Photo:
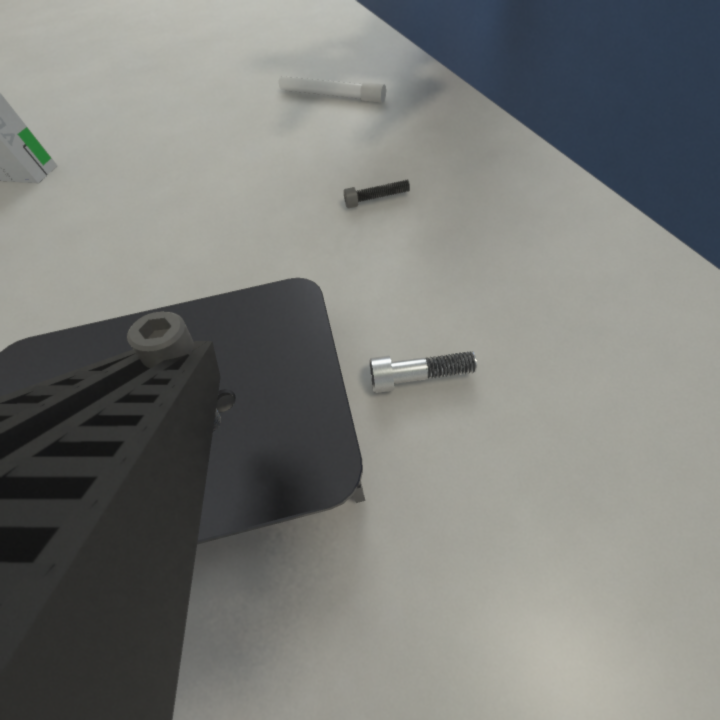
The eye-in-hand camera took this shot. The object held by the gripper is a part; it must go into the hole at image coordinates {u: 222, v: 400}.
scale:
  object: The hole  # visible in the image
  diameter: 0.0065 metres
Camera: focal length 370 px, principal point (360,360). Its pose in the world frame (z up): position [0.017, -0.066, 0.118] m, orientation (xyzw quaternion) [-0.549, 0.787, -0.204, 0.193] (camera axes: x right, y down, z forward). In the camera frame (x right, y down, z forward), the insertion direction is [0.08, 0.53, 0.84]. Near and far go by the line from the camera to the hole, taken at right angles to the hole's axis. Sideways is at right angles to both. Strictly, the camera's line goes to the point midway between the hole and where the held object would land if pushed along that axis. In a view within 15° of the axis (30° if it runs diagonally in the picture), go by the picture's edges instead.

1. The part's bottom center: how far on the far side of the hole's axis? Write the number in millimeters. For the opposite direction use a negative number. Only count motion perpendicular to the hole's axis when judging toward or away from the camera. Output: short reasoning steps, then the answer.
Bottom at (208,422), hole at (222,400)
Gap along the axis ≈ 18.0 mm
Pushed straight in, it lands at (235,447)
Its miss has a component of 43.8 px closer to the camera
Scale that way ≈ 2.89 px/mm
Offset = 43.8 / 2.89 = 15.2 mm
Answer: -15.2

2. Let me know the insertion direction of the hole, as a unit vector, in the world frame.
[0.00, 0.00, -1.00]

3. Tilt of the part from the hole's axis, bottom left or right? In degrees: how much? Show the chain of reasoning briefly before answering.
Bottom at (208,422)
30 mm back along its center line: (161,340)
If it were straight, that would be at (135,355)
The difference has a component of 29.8 px right
At about 6.17 px/mm, that's 29.8 / 6.17 = 4.8 mm
Its rear end leans asin(4.8 / 30) = 9° that way, so its bottom points left
Answer: 9° left

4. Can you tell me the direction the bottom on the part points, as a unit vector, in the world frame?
[-0.06, 0.15, -0.99]

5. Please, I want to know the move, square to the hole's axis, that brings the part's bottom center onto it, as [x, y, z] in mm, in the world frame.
[16.4, 1.7, 0.0]

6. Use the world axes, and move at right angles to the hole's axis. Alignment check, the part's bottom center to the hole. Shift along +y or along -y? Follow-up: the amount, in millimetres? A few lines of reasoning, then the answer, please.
Move right ≈ 6.4 mm, along [0.48, -0.88, 0.00]
Move farther from the camera ≈ 15.2 mm, along [0.88, 0.48, 0.00]
y: 6.4 × -0.88 + 15.2 × 0.48 = 1.7 mm
Answer: 1.7 mm +y
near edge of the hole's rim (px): (228,407)
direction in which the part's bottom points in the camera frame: [-0.04, 0.62, 0.78]
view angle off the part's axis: 34°
